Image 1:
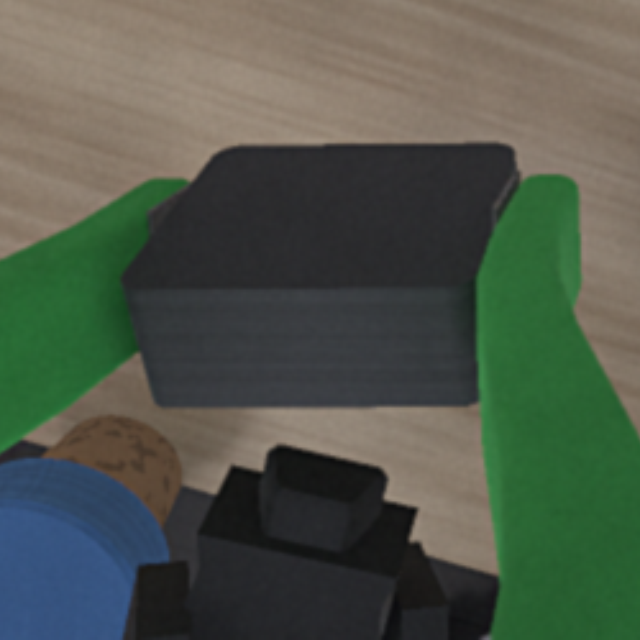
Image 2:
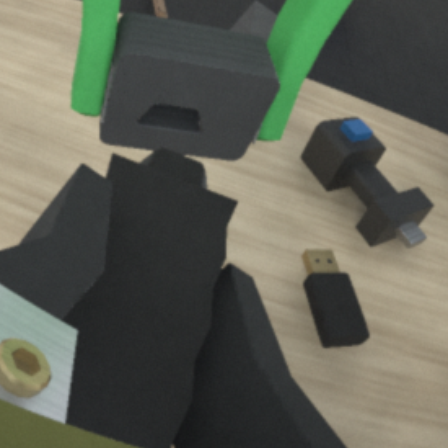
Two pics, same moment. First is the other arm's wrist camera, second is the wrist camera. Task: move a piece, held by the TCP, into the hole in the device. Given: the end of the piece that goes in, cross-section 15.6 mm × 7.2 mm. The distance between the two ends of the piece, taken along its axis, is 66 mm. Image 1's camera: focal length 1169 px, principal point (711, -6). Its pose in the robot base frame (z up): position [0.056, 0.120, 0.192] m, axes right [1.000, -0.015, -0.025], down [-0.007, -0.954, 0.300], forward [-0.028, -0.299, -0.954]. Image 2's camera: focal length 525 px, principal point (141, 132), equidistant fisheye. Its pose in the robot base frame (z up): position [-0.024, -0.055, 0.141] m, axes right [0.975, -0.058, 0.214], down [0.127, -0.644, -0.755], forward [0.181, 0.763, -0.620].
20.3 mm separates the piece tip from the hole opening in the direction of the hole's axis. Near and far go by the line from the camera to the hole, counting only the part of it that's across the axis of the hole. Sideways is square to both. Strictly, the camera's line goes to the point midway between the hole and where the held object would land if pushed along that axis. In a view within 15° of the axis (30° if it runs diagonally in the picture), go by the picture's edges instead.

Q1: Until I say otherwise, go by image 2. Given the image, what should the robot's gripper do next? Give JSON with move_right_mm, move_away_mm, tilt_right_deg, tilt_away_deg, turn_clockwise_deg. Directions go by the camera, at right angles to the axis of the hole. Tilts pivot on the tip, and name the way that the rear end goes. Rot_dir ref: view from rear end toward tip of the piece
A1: {"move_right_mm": 0.0, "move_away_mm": 7.1, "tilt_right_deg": 17, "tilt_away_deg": 6, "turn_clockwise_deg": 0}
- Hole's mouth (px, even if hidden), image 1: (335, 308)
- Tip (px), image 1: (323, 475)
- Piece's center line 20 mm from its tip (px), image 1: (297, 583)
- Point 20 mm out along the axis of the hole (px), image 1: (358, 432)
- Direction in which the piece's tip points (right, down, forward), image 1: [0.30, -0.87, -0.39]
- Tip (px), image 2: (177, 165)
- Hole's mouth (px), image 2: (172, 118)
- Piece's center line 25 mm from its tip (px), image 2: (143, 266)
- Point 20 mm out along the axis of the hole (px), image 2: (179, 185)
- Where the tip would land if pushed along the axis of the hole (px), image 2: (170, 96)
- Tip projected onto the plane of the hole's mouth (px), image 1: (297, 345)
